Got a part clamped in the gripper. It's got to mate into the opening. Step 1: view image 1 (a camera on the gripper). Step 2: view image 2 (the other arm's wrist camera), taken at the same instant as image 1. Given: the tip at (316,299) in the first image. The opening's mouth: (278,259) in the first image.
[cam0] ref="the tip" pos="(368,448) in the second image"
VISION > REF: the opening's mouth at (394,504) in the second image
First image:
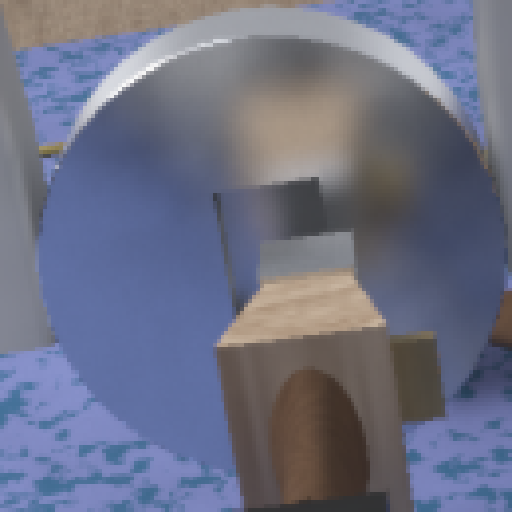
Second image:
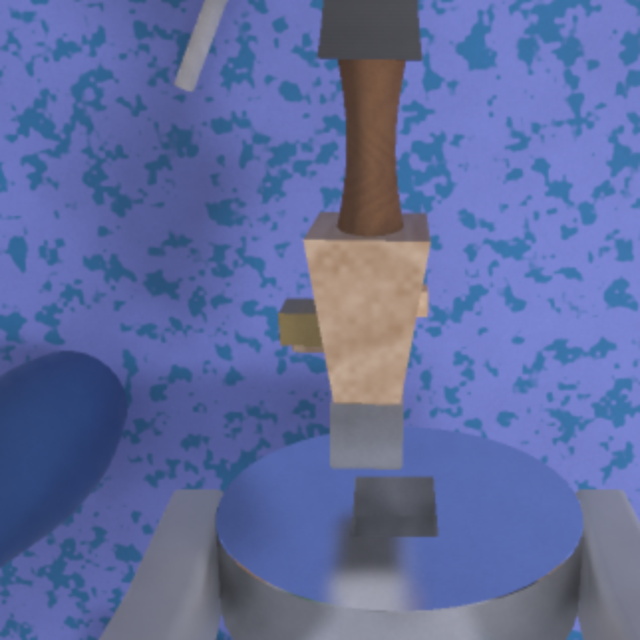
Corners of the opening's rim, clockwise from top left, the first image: (212,193), (318,176), (343,323), (239,339)
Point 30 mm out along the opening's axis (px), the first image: (277,347)
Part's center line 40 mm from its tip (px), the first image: (319,459)
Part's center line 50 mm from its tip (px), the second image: (371,158)
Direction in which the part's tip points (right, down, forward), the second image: [-0.01, 0.98, 0.21]
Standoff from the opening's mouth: 9.3 mm
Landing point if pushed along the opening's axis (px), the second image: (368,496)
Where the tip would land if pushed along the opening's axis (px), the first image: (315,273)
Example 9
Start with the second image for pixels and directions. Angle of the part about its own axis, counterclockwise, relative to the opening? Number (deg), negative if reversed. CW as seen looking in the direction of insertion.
-1
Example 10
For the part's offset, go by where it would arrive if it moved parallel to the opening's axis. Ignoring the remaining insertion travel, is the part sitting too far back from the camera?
Yes.
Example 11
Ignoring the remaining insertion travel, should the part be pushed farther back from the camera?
No.
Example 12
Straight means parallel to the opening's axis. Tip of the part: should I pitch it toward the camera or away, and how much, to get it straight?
Away, 5°
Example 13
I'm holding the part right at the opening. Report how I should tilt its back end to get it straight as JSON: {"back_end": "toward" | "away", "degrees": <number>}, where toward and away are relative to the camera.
{"back_end": "toward", "degrees": 5}
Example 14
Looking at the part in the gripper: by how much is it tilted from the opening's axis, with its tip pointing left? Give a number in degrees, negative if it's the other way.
1
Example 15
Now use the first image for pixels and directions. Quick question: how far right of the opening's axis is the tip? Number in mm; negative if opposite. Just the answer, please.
4.9
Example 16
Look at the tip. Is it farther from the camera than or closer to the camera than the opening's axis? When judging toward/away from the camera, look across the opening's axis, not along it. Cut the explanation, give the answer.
Farther
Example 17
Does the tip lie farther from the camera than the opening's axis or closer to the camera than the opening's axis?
Farther
